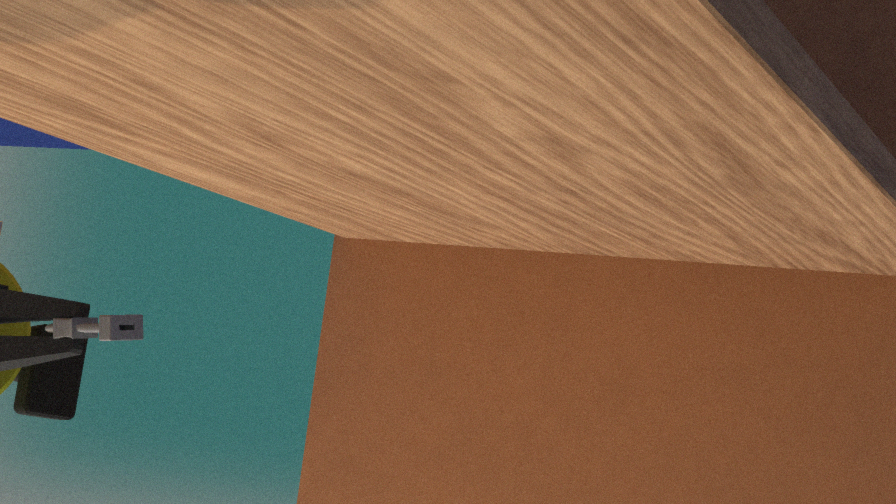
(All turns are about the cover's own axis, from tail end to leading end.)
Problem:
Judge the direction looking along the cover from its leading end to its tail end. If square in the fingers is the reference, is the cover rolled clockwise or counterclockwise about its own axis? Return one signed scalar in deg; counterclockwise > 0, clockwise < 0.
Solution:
11
